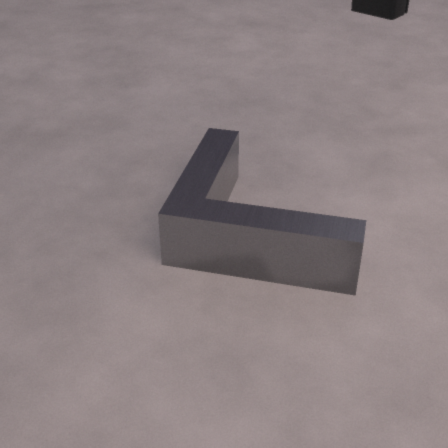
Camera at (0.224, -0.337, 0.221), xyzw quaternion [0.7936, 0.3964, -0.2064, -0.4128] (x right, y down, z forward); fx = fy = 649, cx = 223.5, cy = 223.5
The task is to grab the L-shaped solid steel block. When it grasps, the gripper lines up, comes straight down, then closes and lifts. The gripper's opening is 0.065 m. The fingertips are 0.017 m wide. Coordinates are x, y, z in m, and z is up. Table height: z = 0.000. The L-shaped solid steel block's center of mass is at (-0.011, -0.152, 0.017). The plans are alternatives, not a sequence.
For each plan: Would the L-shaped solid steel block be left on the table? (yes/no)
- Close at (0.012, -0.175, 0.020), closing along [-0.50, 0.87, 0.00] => no
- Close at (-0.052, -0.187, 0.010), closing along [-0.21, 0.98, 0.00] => yes
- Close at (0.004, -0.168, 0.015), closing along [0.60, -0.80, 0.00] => no
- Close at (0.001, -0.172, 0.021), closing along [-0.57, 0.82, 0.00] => no
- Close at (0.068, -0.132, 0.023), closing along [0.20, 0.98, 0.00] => yes
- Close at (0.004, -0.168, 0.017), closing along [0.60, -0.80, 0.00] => no
